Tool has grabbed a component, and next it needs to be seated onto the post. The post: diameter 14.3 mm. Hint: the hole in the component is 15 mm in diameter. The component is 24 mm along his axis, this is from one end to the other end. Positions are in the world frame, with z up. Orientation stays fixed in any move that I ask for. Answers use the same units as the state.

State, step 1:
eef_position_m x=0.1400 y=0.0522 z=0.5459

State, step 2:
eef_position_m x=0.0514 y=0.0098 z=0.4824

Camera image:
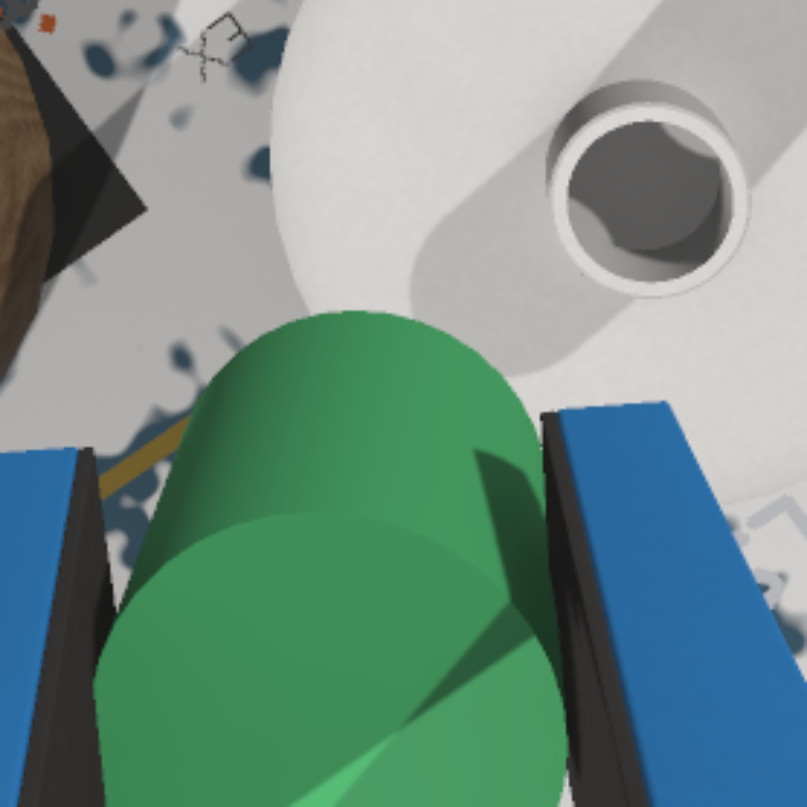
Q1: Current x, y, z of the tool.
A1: x=0.0514 y=0.0098 z=0.4824
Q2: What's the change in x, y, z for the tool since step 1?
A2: x=-0.0886 y=-0.0424 z=-0.0635
